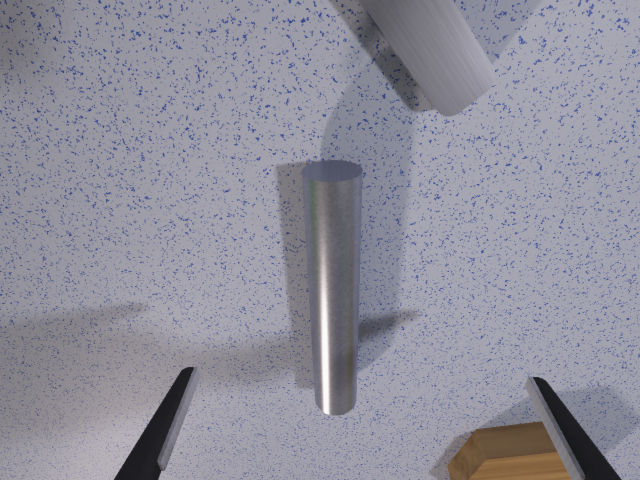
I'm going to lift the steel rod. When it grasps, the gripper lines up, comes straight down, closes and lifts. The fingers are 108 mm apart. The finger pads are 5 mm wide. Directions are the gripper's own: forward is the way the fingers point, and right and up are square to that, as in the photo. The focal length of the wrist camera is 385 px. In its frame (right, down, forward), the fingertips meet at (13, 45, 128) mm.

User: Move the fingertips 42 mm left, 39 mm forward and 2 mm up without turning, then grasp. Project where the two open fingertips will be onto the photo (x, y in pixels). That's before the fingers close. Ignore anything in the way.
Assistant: (129, 292) and (385, 298)

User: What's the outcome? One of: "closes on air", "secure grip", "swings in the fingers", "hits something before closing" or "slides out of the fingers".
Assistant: secure grip

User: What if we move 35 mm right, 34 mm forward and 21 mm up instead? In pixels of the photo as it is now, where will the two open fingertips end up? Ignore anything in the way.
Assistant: (308, 264) and (598, 270)
